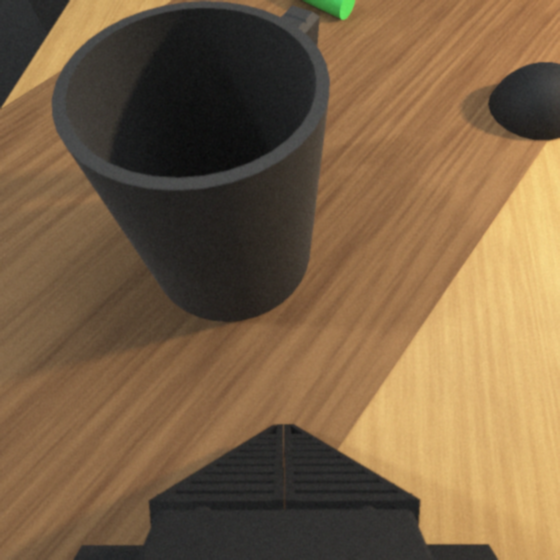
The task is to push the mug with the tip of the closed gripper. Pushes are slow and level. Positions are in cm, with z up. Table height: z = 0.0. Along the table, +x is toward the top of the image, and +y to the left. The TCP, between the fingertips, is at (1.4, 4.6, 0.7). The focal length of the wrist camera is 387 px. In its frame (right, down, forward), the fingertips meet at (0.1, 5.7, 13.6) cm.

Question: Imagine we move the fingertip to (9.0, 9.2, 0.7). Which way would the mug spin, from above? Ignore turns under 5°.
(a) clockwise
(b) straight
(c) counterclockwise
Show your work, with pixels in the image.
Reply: The push goes from (283, 442) to (177, 256).
In the image, it goes mostly up.
The center of mass is at (229, 186). Projected to the push's height, it's at (237, 229).
The push's line passes left of the center of mass.
Pushing up, left of the center of mass, turns it clockwise.
Answer: a
